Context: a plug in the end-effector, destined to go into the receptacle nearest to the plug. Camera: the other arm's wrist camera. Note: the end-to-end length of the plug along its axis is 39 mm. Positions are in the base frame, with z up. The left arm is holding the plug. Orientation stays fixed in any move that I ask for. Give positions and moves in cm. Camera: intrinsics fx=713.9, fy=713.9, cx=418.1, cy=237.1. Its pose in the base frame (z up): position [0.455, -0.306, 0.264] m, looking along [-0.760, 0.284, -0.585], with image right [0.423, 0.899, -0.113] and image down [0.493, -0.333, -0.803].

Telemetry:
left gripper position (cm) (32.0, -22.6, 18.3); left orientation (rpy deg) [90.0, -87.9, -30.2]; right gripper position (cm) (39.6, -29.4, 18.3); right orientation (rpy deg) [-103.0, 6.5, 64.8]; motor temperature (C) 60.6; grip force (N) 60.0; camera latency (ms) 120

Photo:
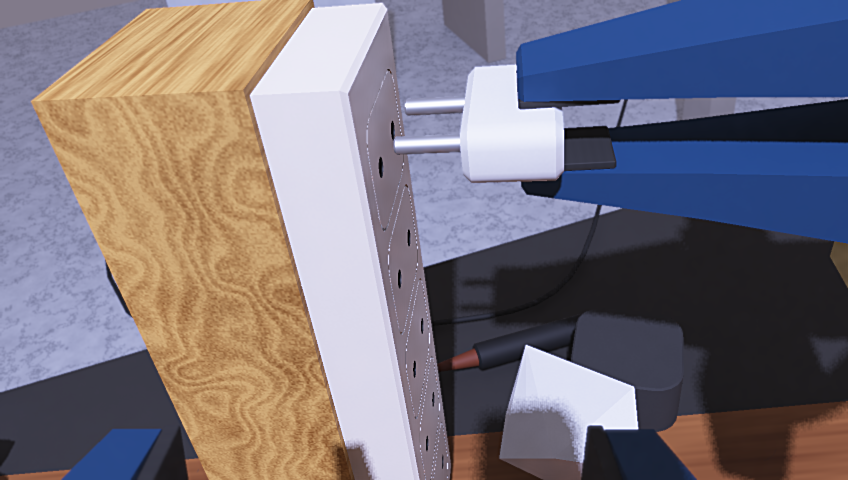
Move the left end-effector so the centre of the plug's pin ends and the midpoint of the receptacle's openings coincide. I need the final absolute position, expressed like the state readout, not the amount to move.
(31.7, -22.9, 17.7)
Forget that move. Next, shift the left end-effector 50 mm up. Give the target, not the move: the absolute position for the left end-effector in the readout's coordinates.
(32.0, -22.6, 23.3)
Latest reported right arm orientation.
[-103.0, 6.5, 64.8]
